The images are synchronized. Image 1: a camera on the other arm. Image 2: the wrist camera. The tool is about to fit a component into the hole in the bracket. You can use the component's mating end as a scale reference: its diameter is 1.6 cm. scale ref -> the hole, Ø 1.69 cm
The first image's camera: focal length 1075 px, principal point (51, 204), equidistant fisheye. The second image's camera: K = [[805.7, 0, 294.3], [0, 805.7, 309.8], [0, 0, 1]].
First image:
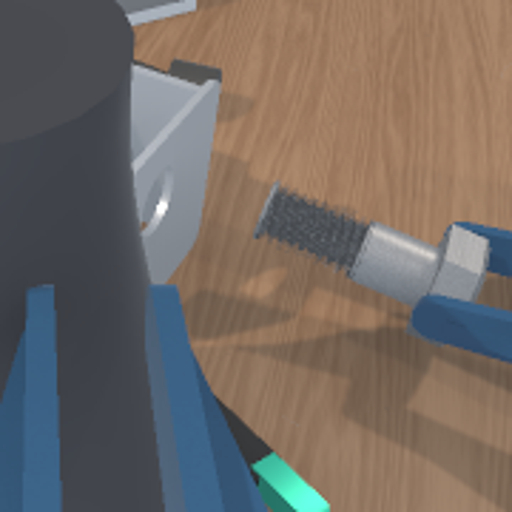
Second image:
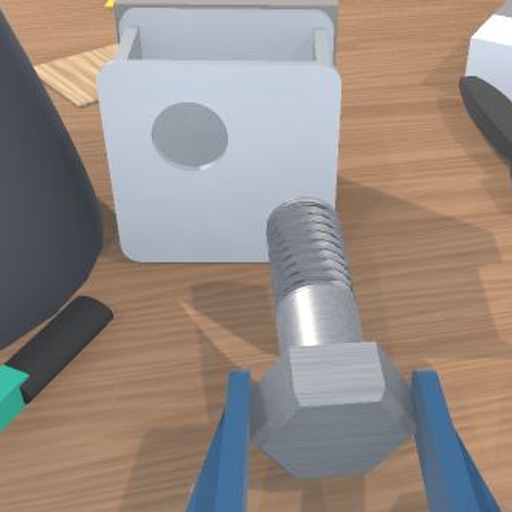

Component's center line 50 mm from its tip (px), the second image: (332, 418)
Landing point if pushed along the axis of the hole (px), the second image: (300, 179)
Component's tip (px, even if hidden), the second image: (302, 223)
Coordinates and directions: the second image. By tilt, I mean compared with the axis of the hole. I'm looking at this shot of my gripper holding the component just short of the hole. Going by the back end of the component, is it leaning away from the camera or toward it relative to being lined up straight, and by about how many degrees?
Away from the camera, 7°
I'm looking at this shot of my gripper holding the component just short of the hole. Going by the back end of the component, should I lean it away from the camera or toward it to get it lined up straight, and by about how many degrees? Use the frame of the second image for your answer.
Toward the camera, 7°
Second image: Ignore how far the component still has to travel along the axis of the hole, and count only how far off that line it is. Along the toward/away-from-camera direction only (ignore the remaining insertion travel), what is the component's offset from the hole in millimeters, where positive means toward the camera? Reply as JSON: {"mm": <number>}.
{"mm": -8.4}
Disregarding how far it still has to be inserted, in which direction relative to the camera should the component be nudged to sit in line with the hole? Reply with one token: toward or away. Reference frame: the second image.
toward
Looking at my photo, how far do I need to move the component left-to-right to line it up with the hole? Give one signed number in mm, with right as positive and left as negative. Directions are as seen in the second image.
-25.4 mm
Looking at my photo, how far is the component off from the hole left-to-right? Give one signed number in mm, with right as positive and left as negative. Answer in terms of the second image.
+25.4 mm
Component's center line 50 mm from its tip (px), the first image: (451, 288)
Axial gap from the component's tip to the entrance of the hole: 18.4 mm
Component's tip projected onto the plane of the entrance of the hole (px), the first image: (195, 183)
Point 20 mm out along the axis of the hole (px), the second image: (181, 184)
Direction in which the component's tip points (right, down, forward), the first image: [-0.89, -0.39, 0.23]
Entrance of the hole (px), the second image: (189, 137)
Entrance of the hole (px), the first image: (157, 201)
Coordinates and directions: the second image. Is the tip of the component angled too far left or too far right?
Too far left
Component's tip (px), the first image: (264, 208)
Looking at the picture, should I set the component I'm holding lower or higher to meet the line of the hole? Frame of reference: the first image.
lower
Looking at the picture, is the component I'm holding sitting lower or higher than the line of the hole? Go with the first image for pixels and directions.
higher
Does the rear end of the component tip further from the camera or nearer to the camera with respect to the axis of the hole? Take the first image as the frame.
Further
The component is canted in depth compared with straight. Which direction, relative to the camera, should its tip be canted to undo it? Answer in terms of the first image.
Away from the camera
